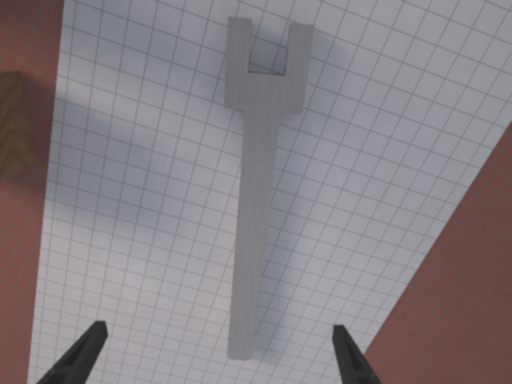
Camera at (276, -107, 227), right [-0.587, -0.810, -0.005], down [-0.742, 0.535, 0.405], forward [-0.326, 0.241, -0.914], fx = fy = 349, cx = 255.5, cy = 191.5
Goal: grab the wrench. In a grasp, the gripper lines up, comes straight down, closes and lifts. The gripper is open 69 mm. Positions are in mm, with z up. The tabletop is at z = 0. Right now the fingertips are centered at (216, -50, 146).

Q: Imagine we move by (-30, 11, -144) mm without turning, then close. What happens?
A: It's held firmly, and lifts cleanly.

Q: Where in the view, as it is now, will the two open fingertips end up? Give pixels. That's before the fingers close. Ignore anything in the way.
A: (204, 208) and (301, 209)

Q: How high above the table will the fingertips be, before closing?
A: 2 mm

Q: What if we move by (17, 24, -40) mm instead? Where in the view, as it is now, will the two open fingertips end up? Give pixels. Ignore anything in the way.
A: (74, 254) and (242, 256)

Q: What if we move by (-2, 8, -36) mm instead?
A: (132, 272) and (301, 275)

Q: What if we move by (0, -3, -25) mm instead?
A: (138, 274) and (325, 277)

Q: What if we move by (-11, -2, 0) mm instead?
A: (136, 346) and (354, 350)

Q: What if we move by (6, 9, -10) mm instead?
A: (87, 304) and (294, 307)

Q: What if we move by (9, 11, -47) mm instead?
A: (117, 242) and (279, 245)
